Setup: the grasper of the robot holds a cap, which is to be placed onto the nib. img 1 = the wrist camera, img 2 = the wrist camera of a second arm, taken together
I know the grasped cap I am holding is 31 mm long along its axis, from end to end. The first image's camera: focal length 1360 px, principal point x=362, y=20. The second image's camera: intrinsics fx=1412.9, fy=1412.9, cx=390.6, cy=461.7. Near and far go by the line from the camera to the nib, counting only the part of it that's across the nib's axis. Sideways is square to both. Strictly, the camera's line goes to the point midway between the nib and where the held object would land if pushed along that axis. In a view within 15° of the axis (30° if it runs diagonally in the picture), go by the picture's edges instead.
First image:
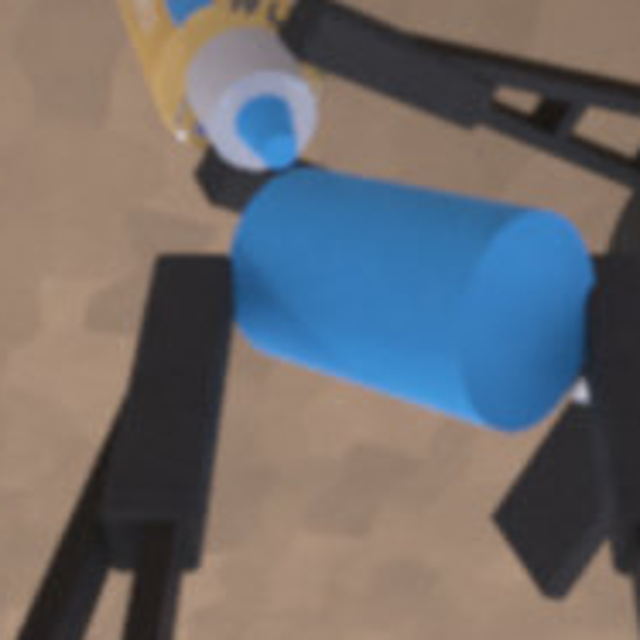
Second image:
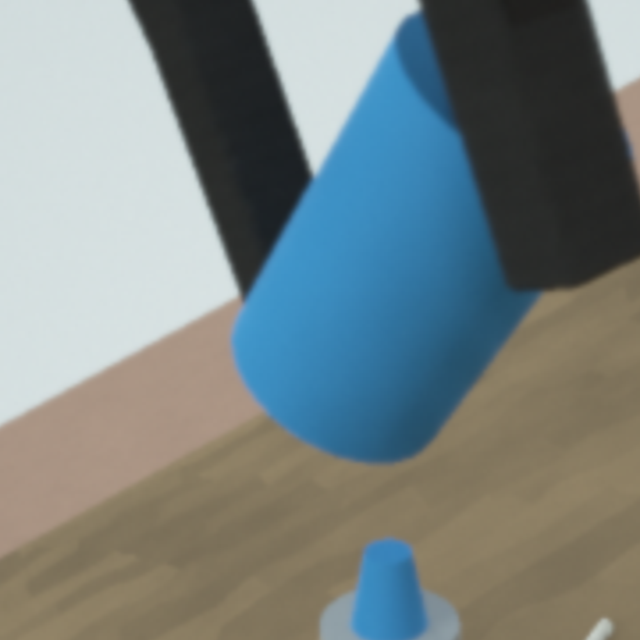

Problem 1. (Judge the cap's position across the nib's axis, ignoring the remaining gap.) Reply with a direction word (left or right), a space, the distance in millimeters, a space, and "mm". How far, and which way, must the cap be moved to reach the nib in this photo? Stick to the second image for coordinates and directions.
right 4.1 mm

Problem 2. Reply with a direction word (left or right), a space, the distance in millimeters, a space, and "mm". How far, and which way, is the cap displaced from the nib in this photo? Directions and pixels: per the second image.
left 4.1 mm

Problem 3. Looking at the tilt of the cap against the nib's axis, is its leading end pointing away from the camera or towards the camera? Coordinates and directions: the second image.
away

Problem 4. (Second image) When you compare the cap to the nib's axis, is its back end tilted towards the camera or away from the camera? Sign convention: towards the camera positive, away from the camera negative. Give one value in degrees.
19.4

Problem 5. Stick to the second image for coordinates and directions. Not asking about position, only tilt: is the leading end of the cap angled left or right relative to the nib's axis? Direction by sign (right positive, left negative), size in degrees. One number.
-27.0
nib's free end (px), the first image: x=279, y=152
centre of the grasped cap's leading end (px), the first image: x=297, y=260
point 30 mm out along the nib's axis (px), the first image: x=355, y=298
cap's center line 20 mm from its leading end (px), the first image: x=439, y=297
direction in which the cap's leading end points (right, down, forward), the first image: [-0.72, -0.05, 0.70]
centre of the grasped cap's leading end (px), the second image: x=337, y=375
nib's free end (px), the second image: x=388, y=551
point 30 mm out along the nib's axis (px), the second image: x=381, y=239
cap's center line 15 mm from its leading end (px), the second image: x=417, y=252
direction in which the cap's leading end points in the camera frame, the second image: [-0.45, 0.62, 0.64]
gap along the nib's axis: 17.6 mm
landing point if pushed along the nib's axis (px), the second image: x=344, y=549
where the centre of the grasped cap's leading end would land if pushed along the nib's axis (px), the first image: x=258, y=178

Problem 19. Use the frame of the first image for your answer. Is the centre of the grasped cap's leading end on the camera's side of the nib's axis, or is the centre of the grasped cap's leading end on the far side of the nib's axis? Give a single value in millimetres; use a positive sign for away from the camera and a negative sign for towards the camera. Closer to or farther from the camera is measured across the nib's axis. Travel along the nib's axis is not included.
2.0

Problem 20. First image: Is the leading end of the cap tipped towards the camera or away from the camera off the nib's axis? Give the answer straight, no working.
away

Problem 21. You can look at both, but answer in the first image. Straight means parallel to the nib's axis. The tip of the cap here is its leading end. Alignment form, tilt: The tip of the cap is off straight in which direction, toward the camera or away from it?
The tip is off straight by 3.3° away from the camera.
